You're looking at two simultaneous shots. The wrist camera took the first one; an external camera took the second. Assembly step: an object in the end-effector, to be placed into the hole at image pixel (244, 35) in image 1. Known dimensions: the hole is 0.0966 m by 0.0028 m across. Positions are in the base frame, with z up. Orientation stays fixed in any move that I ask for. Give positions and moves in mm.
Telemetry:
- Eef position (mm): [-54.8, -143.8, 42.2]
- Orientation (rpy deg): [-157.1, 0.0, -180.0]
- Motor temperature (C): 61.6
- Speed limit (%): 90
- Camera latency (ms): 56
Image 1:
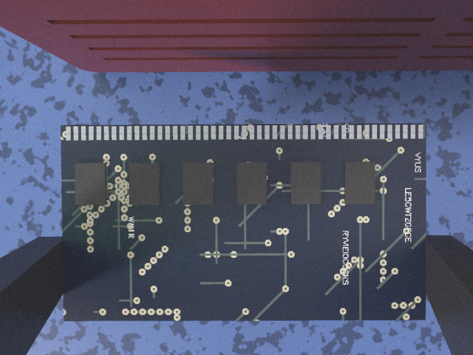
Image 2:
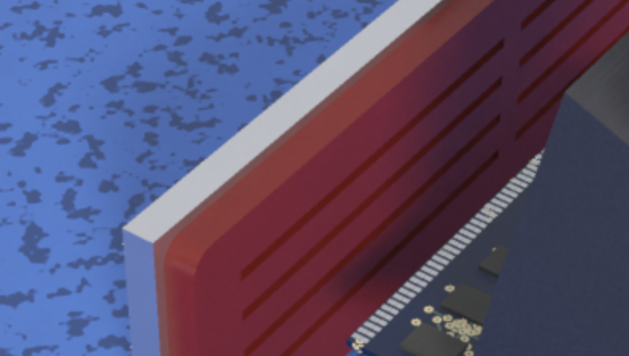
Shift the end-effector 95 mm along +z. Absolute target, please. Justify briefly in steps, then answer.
Now at [-54.8, -143.8, 42.2]
Move by [0.0, 0.0, 95.0]
x: -54.8 + 0.0 = -54.8
y: -143.8 + 0.0 = -143.8
z: 42.2 + 95.0 = 137.2
Answer: [-54.8, -143.8, 137.2]
